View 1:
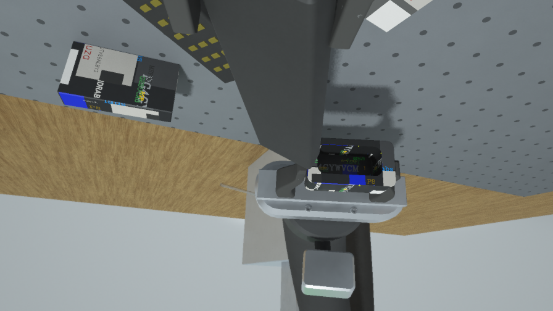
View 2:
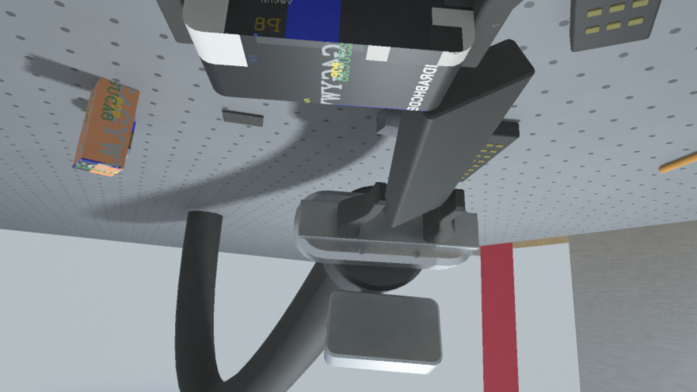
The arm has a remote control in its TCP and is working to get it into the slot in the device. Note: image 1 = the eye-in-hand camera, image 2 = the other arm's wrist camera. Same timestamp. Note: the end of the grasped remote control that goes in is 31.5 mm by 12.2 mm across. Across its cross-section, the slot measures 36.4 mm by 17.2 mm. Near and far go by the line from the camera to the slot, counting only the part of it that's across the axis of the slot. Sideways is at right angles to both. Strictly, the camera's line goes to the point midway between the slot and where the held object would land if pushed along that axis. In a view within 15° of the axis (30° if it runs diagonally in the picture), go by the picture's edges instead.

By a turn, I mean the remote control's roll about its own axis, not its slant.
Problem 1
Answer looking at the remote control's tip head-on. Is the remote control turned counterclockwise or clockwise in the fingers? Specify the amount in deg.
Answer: Counterclockwise, 27.3°

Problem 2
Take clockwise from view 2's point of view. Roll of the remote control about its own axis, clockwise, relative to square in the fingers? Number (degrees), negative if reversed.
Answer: -27.3

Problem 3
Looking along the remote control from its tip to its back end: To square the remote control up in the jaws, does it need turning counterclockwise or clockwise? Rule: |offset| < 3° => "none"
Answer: Clockwise

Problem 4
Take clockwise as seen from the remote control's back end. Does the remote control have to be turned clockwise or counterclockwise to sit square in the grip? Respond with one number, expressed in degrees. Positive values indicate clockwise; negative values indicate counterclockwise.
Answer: -27.3
